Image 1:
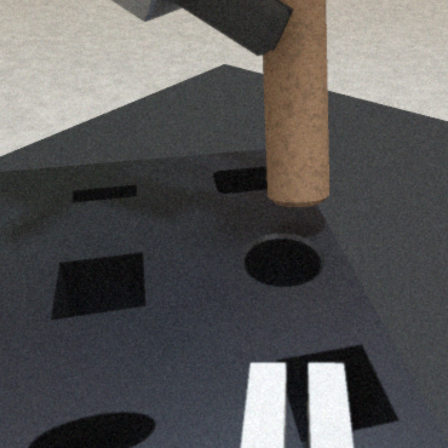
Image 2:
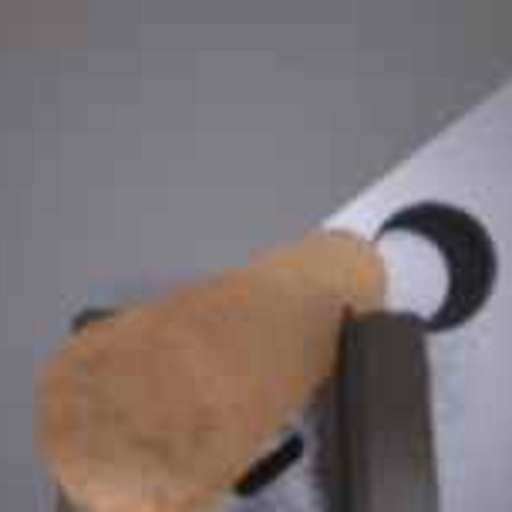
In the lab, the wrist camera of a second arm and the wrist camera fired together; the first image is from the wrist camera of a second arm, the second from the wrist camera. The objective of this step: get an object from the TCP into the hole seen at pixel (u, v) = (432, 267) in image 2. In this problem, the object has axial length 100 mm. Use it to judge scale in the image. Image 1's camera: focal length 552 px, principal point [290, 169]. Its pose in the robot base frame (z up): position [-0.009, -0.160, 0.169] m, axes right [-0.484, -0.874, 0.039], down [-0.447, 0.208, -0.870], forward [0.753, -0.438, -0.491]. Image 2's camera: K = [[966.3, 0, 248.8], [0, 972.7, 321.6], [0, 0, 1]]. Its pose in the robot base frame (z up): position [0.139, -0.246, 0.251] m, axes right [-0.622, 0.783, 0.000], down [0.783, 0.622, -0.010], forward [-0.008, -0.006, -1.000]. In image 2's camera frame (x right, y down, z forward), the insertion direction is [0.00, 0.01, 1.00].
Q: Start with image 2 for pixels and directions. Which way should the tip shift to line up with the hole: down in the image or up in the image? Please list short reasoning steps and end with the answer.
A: Tip at [336, 280], hole at [432, 267]
Gap along the axis ≈ 8.7 mm
Pushed straight in, it lands at [332, 282]
Its miss has a component of 15.7 px down in the image
Scale that way ≈ 5.17 px/mm
Offset = 15.7 / 5.17 = 3.0 mm
Answer: Up

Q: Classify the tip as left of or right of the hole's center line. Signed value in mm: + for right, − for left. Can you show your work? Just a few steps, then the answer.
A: Tip at [336, 280], hole at [432, 267]
Gap along the axis ≈ 8.7 mm
Pushed straight in, it lands at [332, 282]
Its miss has a component of 100.0 px left
Scale that way ≈ 5.13 px/mm
Offset = 100.0 / 5.13 = 19.5 mm
Answer: -19.5

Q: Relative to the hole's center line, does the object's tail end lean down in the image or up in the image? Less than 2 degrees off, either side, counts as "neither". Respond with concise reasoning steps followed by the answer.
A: Tip at [336, 280]
50 mm back along its center line: [268, 329]
If it were straight, that would be at [369, 260]
The difference has a component of 68.6 px down in the image
At about 7.44 px/mm, that's 68.6 / 7.44 = 9.2 mm
Its tail end leans asin(9.2 / 50) = 11° that way, so its tip points up in the image
Answer: Down

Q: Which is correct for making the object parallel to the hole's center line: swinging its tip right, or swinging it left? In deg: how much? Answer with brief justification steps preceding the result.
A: Tip at [336, 280]
50 mm back along its center line: [268, 329]
If it were straight, that would be at [369, 260]
The difference has a component of 99.7 px left
At about 7.39 px/mm, that's 99.7 / 7.39 = 13.5 mm
Its tail end leans asin(13.5 / 50) = 16° that way, so its tip points right
Answer: Left, 16 degrees
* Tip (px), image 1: [298, 200]
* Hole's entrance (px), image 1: [282, 258]
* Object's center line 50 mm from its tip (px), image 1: [294, 44]
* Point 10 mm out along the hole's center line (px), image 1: [284, 231]
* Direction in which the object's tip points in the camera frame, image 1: [0.03, 0.98, 0.19]
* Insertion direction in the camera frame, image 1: [-0.04, 0.87, 0.49]
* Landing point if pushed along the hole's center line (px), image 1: [297, 222]
